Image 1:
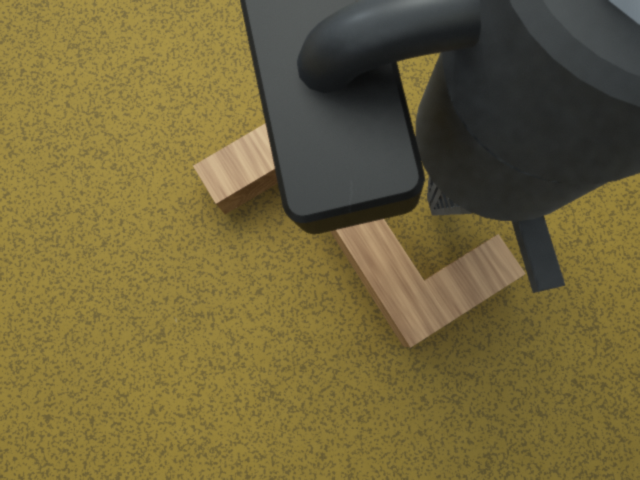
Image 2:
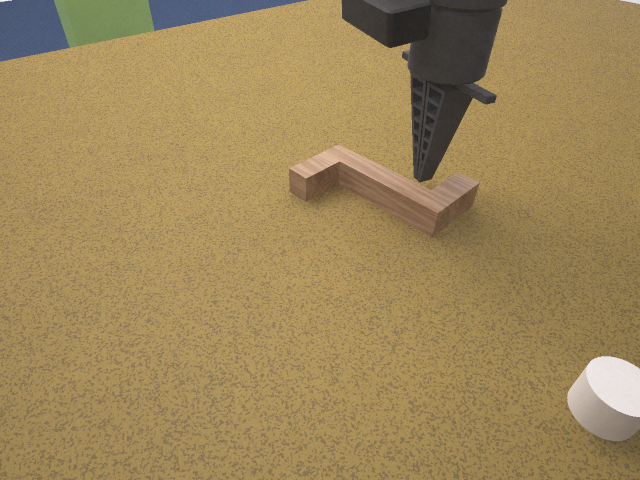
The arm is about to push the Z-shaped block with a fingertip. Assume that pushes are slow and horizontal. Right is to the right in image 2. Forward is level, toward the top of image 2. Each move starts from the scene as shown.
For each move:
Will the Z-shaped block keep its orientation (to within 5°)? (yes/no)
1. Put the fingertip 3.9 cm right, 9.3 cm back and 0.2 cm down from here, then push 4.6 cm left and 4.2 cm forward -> yes
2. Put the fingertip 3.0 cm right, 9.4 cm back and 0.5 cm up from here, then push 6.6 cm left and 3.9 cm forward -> no
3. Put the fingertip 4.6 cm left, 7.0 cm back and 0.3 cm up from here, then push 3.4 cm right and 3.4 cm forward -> no
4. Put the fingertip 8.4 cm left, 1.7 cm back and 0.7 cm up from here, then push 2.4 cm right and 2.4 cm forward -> no
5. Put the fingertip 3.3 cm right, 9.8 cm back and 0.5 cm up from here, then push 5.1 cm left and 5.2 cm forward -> yes
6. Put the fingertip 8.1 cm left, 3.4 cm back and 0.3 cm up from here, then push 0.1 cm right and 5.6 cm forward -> no
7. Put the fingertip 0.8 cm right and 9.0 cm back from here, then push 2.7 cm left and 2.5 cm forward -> yes
